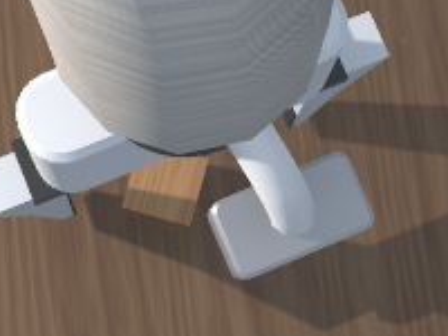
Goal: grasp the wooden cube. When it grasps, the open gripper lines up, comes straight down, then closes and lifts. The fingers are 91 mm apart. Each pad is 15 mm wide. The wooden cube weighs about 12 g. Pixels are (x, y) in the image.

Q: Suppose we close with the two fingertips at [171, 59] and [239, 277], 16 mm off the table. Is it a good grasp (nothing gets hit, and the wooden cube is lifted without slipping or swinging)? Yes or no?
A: No
